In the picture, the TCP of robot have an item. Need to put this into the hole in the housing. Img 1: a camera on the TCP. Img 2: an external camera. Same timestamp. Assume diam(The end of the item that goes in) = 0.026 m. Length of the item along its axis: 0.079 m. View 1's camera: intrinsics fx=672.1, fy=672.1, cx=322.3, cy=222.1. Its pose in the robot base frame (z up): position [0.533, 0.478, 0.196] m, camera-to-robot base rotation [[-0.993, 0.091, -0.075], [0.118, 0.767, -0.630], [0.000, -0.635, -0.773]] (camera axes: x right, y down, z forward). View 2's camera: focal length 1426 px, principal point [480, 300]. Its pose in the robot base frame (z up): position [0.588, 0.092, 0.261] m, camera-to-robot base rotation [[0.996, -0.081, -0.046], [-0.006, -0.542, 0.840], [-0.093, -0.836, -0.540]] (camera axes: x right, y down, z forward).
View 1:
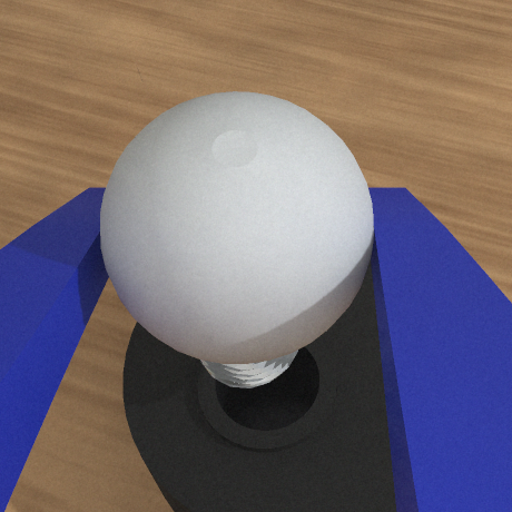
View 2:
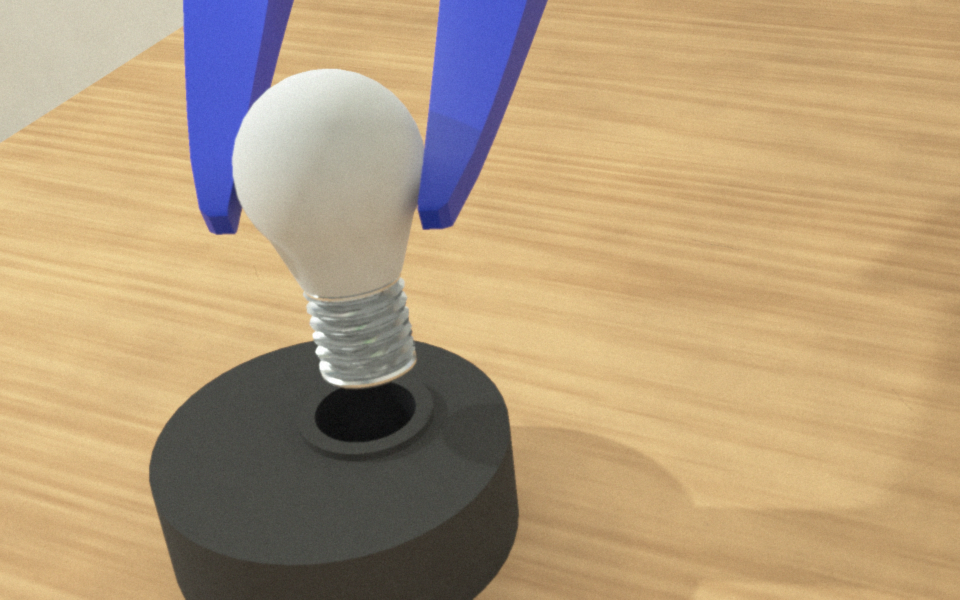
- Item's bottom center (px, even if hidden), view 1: [247, 338]
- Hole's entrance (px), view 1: [267, 380]
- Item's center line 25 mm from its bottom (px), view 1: [244, 297]
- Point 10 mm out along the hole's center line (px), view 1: [265, 362]
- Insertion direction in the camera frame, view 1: [0.00, 0.63, 0.77]
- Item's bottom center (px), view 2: [369, 367]
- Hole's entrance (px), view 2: [365, 410]
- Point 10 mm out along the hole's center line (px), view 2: [360, 380]
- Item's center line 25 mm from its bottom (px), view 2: [352, 279]
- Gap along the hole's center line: 16.4 mm
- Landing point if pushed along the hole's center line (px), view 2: [378, 417]
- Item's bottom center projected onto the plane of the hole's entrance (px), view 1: [253, 369]

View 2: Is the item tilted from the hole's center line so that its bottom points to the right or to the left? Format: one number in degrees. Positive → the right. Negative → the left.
1.5

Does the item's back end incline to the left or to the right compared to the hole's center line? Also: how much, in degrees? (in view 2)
1.5° left

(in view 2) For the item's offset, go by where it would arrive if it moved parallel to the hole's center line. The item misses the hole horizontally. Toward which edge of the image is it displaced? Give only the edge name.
right

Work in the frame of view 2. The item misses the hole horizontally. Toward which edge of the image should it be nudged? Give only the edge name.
left

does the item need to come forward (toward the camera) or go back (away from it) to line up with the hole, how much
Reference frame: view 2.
back, 4.1 mm

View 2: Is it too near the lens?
Yes

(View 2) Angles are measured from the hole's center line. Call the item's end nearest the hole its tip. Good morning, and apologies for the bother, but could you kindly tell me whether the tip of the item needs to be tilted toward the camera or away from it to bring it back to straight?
Away

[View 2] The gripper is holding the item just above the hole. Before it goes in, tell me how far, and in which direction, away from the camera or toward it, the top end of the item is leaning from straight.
10.0 degrees, away from the camera
